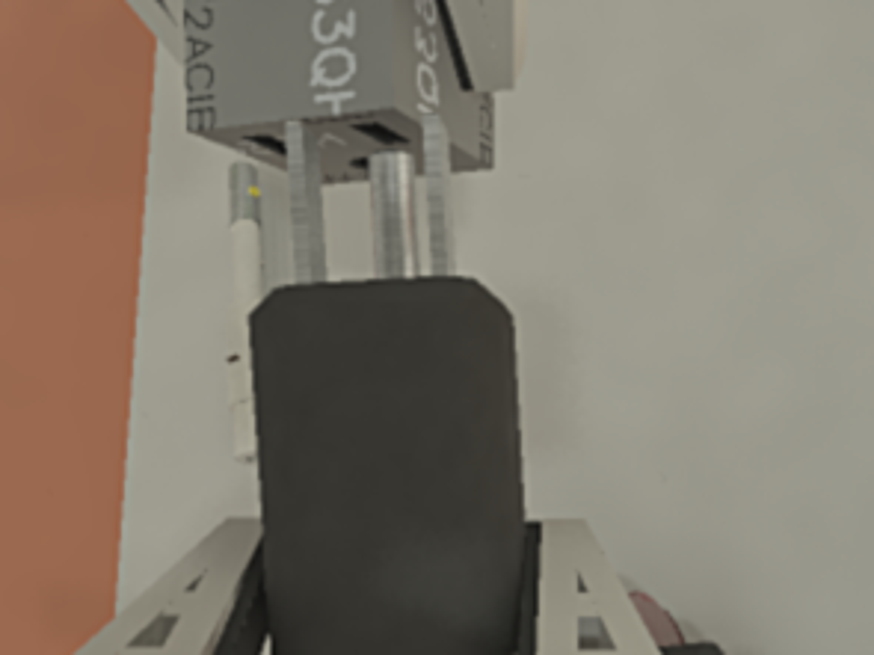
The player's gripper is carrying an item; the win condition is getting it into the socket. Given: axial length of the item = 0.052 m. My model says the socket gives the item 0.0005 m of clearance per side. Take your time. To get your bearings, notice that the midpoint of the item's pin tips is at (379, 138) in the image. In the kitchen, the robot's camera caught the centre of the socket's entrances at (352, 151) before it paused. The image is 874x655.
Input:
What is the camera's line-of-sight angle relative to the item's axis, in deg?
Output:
75
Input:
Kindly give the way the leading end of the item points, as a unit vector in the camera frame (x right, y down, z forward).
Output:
[-0.05, -1.00, -0.04]
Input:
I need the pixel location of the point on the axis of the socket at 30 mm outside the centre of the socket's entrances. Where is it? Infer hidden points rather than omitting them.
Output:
(356, 423)
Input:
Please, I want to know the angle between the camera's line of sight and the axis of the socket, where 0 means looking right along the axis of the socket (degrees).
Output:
76
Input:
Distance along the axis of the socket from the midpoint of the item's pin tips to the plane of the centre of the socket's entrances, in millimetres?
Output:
1.9 mm
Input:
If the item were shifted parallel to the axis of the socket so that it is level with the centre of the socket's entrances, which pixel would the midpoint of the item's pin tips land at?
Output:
(378, 119)
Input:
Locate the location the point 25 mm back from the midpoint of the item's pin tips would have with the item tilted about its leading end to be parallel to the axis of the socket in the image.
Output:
(383, 390)
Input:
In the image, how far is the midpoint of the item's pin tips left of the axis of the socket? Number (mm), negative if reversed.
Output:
-2.8
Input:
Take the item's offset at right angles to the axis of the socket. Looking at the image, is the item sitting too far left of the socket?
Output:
No
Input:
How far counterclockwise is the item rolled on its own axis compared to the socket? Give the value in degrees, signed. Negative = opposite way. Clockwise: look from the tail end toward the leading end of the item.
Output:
-17
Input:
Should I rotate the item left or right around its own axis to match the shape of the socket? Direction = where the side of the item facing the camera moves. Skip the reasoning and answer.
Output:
Left
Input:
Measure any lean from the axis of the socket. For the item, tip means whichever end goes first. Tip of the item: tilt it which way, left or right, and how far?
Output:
3° to the right
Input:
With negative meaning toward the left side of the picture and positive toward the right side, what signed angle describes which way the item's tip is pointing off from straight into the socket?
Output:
-3°
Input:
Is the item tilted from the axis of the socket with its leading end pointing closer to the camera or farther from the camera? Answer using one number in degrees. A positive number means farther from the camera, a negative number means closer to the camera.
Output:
0
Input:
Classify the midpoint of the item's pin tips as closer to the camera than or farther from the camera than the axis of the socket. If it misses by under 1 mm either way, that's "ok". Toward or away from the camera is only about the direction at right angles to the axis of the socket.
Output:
Closer
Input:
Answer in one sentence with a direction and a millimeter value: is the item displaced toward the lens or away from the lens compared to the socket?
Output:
It is displaced 12.6 mm toward the lens.
